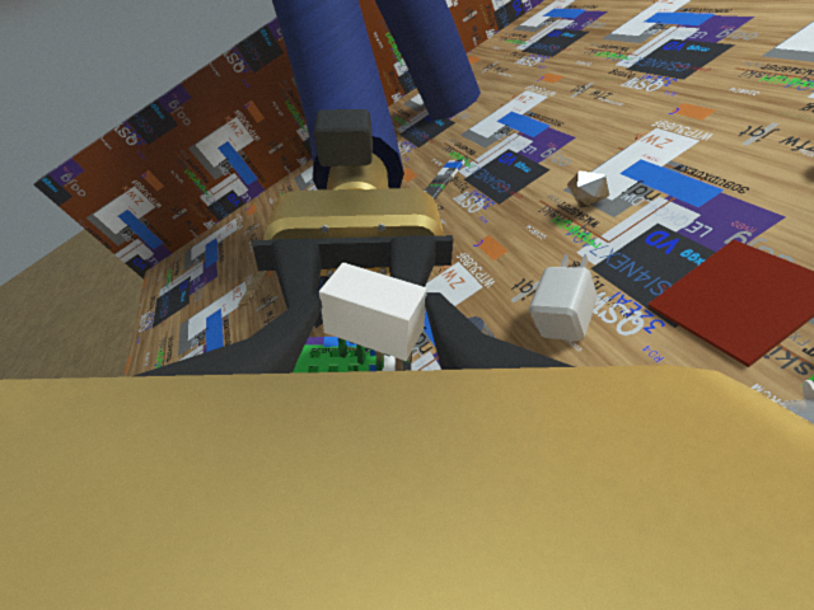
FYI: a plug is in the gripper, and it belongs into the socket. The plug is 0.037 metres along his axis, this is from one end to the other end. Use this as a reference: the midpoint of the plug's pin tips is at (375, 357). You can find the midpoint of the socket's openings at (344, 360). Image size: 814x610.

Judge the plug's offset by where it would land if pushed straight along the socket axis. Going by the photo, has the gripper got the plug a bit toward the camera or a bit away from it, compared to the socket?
A bit toward the camera, 2.6 mm.
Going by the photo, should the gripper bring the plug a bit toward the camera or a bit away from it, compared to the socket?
A bit away from the camera, 2.6 mm.
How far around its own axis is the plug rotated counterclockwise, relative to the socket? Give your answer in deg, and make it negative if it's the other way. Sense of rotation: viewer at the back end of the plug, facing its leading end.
-25
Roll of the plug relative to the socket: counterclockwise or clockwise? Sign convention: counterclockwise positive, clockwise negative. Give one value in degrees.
-25
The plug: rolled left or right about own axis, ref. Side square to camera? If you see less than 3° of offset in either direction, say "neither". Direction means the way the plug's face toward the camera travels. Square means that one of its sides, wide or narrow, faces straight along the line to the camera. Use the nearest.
left
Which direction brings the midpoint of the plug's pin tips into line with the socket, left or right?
left
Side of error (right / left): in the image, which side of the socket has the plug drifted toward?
Right
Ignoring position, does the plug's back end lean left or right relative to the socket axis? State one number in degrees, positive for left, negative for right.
-1
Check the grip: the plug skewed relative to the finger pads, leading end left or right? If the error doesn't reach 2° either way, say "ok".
ok
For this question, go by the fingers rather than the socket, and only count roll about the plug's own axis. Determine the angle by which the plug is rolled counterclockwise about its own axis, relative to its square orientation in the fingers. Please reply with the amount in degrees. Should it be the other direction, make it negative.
-25
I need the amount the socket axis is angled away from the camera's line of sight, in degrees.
39°
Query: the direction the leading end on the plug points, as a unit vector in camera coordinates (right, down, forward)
[-0.03, 0.71, 0.70]
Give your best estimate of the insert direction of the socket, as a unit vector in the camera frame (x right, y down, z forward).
[-0.01, 0.71, 0.70]
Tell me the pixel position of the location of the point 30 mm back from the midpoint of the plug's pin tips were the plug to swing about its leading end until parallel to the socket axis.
(371, 304)
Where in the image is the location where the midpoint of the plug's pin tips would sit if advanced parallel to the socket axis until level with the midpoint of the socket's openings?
(375, 362)
